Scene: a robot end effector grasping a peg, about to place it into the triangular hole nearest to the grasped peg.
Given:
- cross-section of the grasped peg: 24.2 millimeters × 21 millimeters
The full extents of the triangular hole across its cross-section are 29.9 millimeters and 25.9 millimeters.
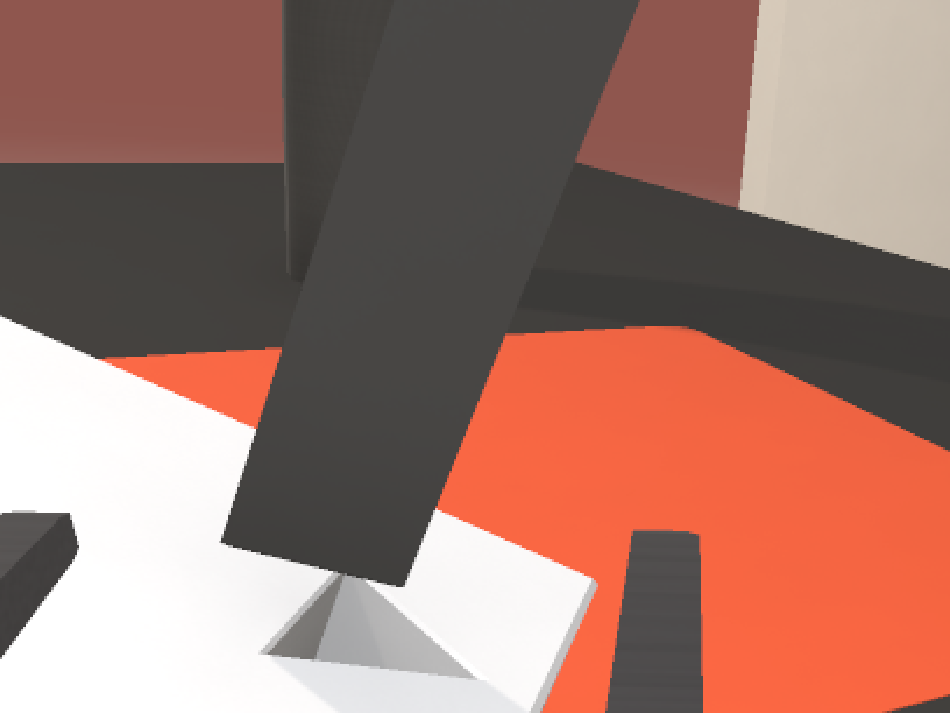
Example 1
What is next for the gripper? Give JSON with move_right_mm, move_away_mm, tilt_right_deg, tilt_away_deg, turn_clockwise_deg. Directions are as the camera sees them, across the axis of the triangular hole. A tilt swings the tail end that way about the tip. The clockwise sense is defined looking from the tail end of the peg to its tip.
{"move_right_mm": 10.6, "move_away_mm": -2.0, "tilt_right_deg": -1, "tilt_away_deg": 2, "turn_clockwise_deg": -9}
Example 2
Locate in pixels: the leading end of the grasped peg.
x=314, y=541
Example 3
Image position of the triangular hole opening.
x=368, y=628
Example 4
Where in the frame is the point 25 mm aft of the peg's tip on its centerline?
x=370, y=384
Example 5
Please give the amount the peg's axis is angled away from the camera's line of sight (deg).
58.7 deg
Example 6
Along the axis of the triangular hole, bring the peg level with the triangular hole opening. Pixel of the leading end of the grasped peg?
x=295, y=597
